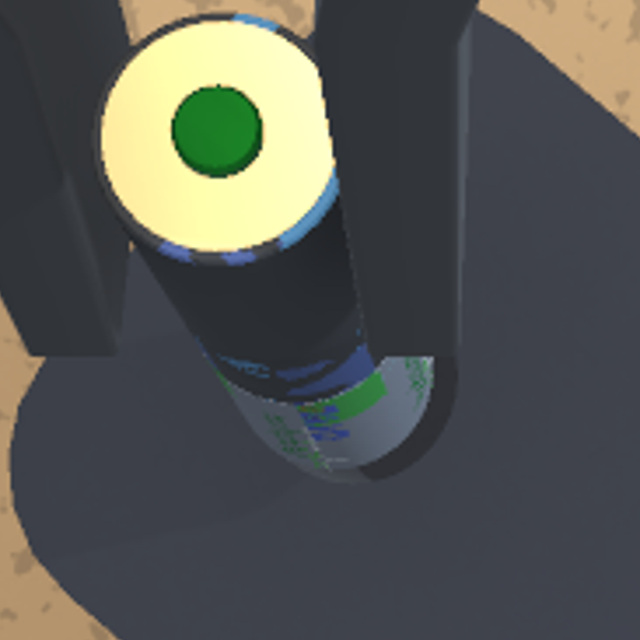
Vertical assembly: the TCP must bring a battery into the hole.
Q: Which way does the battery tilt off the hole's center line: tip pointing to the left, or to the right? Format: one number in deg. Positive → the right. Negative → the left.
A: -6

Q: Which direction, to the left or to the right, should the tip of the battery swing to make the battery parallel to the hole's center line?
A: right

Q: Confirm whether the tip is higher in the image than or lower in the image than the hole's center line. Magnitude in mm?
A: 0.3 mm lower

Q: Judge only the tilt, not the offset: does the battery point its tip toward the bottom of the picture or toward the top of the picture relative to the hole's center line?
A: down

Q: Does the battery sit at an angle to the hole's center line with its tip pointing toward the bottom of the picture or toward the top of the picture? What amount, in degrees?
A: 10° down
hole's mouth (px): (353, 376)
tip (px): (334, 373)
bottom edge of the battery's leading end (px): (333, 470)

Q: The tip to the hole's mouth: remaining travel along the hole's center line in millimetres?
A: Hard to tell when looking along the axis: about 0 to 11 mm. A look from the side would help.
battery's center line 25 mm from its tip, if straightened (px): (240, 340)
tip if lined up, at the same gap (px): (334, 369)
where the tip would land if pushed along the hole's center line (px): (353, 380)
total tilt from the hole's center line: 12°
